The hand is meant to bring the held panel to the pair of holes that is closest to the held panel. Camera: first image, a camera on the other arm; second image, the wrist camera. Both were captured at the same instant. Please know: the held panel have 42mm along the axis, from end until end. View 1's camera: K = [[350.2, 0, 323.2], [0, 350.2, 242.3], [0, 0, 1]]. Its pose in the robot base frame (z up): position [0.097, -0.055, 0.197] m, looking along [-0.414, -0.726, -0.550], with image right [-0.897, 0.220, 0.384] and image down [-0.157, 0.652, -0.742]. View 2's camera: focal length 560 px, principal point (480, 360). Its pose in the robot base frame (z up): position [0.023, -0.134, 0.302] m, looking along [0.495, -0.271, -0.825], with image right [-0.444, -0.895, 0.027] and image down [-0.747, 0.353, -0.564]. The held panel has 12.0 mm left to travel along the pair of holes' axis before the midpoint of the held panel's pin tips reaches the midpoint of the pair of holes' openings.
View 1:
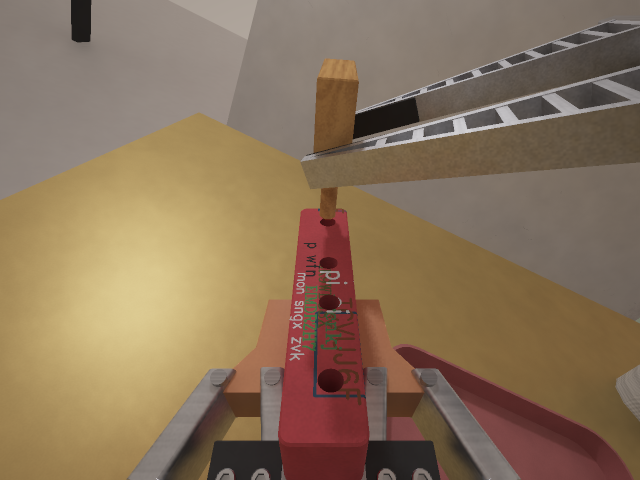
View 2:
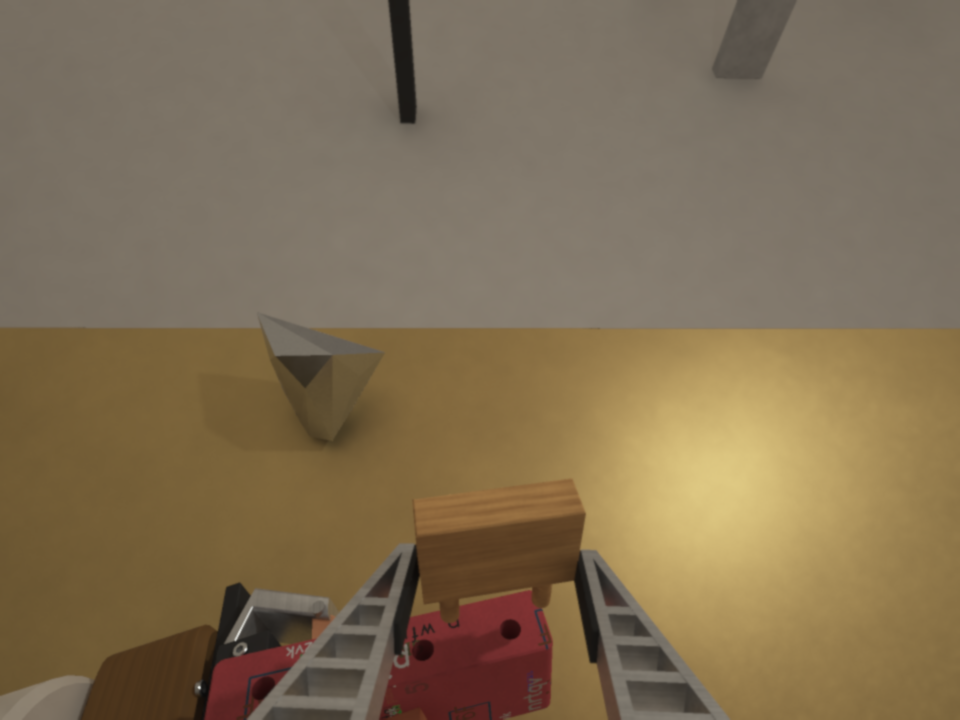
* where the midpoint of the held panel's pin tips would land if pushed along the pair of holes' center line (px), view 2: (497, 632)
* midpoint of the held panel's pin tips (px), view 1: (328, 199)
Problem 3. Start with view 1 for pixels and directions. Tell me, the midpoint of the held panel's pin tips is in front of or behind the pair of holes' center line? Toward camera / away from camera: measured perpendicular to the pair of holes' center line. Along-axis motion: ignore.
behind
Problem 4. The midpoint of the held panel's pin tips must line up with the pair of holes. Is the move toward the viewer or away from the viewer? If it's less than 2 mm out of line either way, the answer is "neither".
toward
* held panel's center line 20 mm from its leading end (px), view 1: (333, 144)
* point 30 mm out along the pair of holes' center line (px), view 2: (459, 572)
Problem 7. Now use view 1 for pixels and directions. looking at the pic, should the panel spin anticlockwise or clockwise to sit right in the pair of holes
anticlockwise
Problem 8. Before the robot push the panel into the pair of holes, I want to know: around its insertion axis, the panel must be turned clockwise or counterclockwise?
Counterclockwise
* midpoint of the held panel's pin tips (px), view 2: (495, 607)
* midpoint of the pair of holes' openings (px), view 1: (328, 240)
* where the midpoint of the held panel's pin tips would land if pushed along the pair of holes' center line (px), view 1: (328, 227)
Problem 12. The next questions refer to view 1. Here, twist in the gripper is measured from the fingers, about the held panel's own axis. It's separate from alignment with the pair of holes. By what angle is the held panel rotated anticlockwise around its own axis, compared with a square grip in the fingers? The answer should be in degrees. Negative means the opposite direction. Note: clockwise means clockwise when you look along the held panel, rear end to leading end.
+12
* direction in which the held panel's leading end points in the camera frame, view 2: [0.01, 0.80, 0.60]
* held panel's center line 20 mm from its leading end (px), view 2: (496, 564)
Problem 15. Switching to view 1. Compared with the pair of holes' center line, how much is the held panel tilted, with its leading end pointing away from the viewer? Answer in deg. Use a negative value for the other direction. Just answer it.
-2
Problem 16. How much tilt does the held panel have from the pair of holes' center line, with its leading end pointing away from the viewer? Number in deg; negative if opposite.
-2
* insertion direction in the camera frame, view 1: [0.00, 0.81, 0.59]
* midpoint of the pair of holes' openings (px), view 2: (467, 639)
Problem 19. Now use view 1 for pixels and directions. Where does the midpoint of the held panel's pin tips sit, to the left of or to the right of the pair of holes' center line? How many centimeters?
0.00 cm
